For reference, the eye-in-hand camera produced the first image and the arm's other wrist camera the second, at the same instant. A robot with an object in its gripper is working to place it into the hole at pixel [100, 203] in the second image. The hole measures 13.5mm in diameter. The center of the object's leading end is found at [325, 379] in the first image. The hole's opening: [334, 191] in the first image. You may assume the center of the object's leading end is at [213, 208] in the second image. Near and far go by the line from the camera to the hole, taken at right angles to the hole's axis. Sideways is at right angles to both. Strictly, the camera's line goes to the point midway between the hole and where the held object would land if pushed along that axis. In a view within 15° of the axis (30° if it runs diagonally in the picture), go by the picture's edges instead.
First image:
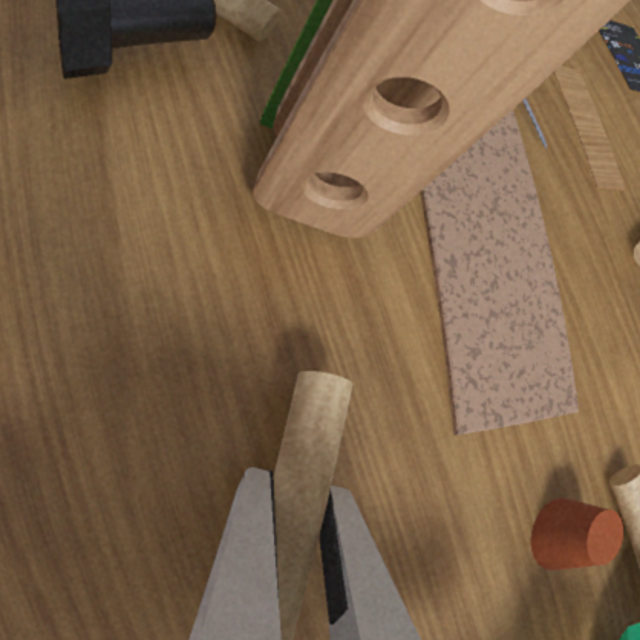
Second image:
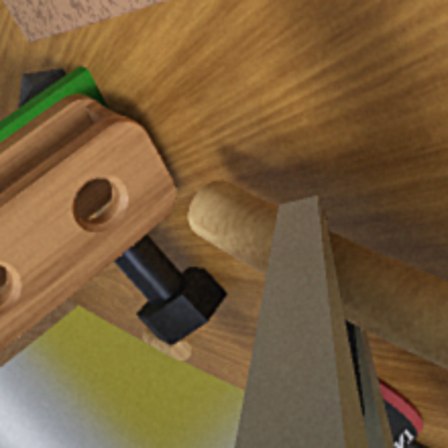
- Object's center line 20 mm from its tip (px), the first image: [306, 461]
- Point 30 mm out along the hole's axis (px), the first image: [309, 307]
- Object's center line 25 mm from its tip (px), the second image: [298, 254]
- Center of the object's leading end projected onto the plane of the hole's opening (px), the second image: [113, 149]
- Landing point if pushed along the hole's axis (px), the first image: [356, 222]
